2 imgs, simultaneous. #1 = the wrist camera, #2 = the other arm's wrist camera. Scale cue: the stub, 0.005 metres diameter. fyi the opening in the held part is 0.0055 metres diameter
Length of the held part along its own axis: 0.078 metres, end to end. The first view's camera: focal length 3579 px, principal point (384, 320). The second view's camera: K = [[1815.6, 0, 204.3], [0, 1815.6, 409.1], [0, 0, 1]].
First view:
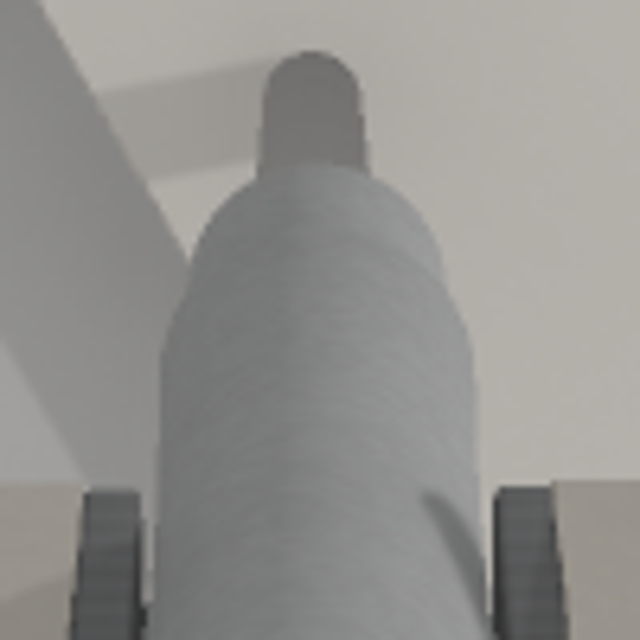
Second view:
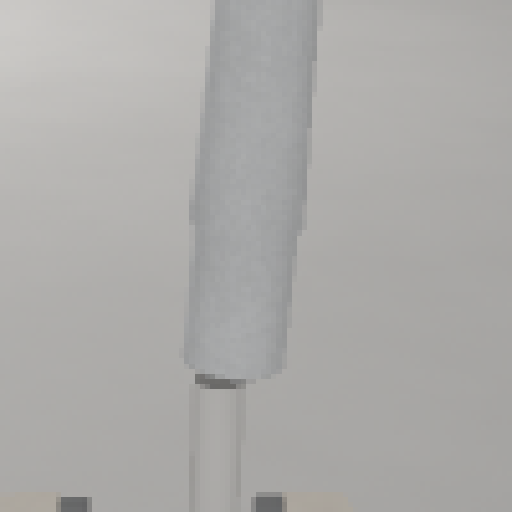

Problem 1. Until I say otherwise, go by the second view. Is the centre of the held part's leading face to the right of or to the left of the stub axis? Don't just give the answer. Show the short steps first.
Leading end at (232, 363), stub at (219, 379)
Gap along the axis ≈ 1.6 mm
Pushed straight on, it lands at (232, 378)
Its miss has a component of 12.9 px to the right
Scale that way ≈ 10.19 px/mm
Offset = 12.9 / 10.19 = 1.3 mm
=> right
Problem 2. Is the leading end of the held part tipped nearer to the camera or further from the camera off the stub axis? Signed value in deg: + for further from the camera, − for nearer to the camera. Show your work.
If it were straight, the held part would be seen about 69° from end-on
It's seen about 70° from end-on
Its tail end leans 70 - 69 = 1° further from the camera, so its leading end points nearer to the camera
=> -1
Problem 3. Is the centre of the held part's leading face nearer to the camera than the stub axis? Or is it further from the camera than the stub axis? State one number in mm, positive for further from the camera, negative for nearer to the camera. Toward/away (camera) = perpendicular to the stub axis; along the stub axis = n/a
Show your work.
Leading end at (232, 363), stub at (219, 379)
Gap along the axis ≈ 1.6 mm
Pushed straight on, it lands at (232, 378)
Its miss has a component of 2.0 px further from the camera
Scale that way ≈ 3.75 px/mm
Offset = 2.0 / 3.75 = 0.5 mm
=> +0.5
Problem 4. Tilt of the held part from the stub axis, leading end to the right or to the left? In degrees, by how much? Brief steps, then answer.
Leading end at (232, 363)
30 mm back along its center line: (261, 57)
If it were straight, that would be at (246, 57)
The difference has a component of 15.1 px to the right
At about 10.91 px/mm, that's 15.1 / 10.91 = 1.4 mm
Its tail end leans asin(1.4 / 30) = 3° that way, so its leading end points to the left
=> 3° left
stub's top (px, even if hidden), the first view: (314, 246)
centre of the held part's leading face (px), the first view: (316, 288)
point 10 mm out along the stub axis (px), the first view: (315, 292)
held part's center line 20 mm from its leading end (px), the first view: (317, 422)
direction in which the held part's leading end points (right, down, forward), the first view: [-0.02, -0.23, 0.97]
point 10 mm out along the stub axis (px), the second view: (223, 282)
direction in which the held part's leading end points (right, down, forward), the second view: [-0.08, 0.93, 0.37]
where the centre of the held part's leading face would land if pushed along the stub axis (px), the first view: (316, 280)
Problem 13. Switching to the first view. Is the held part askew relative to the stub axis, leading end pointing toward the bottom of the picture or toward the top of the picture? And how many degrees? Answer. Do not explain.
3° up
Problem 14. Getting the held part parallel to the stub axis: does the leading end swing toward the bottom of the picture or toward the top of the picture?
down
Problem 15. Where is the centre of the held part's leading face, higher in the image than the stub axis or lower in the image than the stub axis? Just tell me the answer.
lower
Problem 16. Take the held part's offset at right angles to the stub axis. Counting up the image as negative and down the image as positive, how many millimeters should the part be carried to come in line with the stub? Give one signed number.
-1.4 mm
